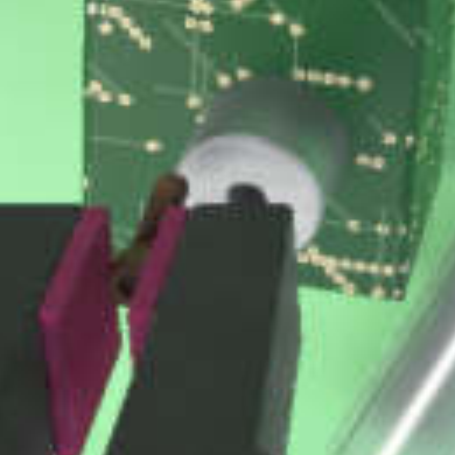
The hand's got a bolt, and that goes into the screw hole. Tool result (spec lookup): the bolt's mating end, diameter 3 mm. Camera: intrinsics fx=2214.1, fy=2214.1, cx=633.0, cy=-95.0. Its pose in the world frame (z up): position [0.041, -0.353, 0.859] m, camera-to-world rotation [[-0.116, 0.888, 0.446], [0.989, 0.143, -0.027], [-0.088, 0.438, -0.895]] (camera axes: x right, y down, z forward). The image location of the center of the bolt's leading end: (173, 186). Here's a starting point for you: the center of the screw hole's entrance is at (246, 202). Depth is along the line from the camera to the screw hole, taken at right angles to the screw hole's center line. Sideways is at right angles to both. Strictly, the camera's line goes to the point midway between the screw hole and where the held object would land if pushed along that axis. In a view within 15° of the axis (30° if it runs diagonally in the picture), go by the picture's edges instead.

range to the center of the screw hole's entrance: 19.9 cm
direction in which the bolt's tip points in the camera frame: [0.00, -0.38, 0.92]
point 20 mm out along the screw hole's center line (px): (184, 342)
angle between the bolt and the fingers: 0°
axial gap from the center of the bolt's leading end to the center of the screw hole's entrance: 2.2 mm
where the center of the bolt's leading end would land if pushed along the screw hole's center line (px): (180, 172)

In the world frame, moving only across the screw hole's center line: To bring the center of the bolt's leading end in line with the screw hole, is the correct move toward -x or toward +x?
+x

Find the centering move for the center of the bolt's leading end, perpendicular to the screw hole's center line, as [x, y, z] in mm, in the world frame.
[2.1, 5.9, 0.0]

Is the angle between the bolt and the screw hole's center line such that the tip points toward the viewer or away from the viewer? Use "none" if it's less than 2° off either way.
away

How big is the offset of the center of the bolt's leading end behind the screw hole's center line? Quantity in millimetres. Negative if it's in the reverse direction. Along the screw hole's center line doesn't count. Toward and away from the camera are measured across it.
-0.1

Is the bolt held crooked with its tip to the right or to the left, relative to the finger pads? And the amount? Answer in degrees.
0°
